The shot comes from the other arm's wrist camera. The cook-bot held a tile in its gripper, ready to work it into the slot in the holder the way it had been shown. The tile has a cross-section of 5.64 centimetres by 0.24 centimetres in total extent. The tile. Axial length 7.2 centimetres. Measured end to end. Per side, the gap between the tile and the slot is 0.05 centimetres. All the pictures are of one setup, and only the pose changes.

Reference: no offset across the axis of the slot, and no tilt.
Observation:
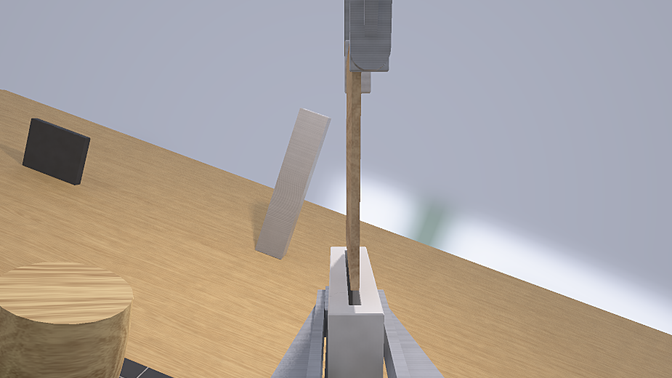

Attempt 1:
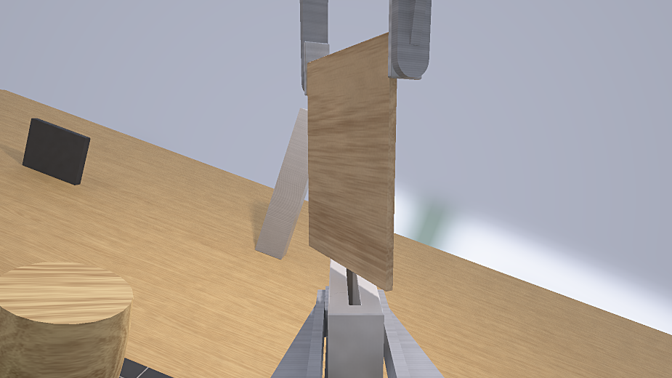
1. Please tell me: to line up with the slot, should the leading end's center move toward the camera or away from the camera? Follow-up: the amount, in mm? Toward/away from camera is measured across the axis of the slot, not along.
away, 0.2 mm
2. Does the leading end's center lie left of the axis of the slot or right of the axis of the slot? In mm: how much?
left, 2.6 mm
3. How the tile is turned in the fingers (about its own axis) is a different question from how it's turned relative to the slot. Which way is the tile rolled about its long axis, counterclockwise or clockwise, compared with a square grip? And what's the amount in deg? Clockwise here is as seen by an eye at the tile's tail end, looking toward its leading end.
0 degrees
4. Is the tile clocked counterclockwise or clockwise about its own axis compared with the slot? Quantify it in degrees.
counterclockwise, 27 degrees
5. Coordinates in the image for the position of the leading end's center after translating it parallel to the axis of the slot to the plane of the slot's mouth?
(343, 272)
